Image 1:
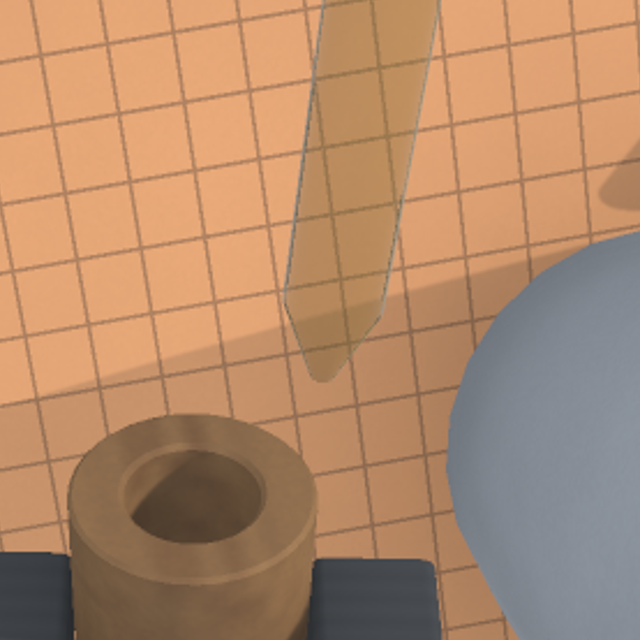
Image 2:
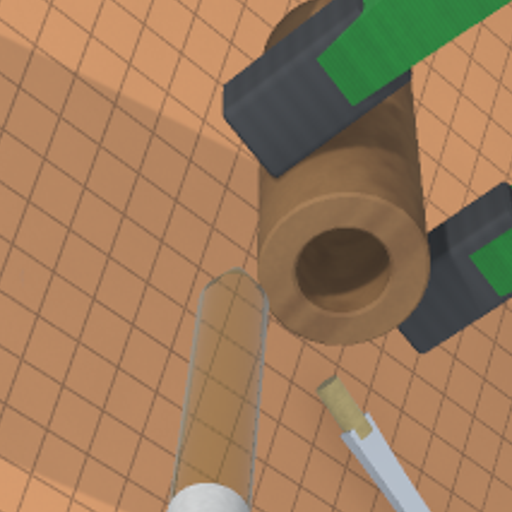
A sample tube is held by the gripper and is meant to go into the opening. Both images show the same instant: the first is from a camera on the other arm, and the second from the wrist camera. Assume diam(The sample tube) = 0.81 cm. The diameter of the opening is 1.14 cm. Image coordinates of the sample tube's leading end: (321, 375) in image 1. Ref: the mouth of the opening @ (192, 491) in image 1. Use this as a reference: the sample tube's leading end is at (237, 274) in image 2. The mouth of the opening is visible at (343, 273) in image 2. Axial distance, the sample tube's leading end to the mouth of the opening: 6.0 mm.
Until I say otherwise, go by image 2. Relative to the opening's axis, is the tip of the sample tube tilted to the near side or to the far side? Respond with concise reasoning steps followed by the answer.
If it were straight, the sample tube would be seen about 31° from end-on
It's seen about 29° from end-on
Its back end leans 31 - 29 = 2° to the near side, so its tip points to the far side
Final answer: far side
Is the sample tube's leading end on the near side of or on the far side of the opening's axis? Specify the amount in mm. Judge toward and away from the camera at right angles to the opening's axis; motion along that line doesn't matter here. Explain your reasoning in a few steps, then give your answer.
Image 2: tip at (237, 274), opening at (343, 273)
Image 1: tip at (321, 375), opening at (192, 491)
Let g be the gap along the axis, d the offset away from image 2's camera, and s the offset to the right in image 2
s ≈ -12.5 mm
In image 2 it looks -0.7 mm out along the axis: 0.52 g + 0.85 d + 0.05 s = -0.7
In image 1 it looks 9.7 mm out along the axis: 0.74 g + 0.4 d - 0.54 s = 9.7
Solving: g = 6.0 mm, d = -3.8 mm
Final answer: near side, 3.8 mm
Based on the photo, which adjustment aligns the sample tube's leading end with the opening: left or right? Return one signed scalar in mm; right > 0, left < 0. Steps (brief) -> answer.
Tip at (237, 274), opening at (343, 273)
Gap along the axis ≈ 6.0 mm
Pushed straight in, it lands at (238, 247)
Its miss has a component of 105.3 px left
Scale that way ≈ 8.39 px/mm
Offset = 105.3 / 8.39 = 12.6 mm
Final answer: +12.6
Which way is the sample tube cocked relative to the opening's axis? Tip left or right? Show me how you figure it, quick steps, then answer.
Tip at (237, 274)
30 mm back along its center line: (220, 416)
If it were straight, that would be at (232, 427)
The difference has a component of 11.3 px left
At about 9.51 px/mm, that's 11.3 / 9.51 = 1.2 mm
Its back end leans asin(1.2 / 30) = 2° that way, so its tip points right
Final answer: right
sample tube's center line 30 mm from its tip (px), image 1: (376, 34)
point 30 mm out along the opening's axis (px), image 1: (196, 170)
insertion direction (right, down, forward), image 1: [0.00, 0.67, 0.74]
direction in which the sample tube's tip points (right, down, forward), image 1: [-0.06, 0.67, 0.74]
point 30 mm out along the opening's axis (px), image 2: (349, 421)
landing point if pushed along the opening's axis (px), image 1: (317, 431)
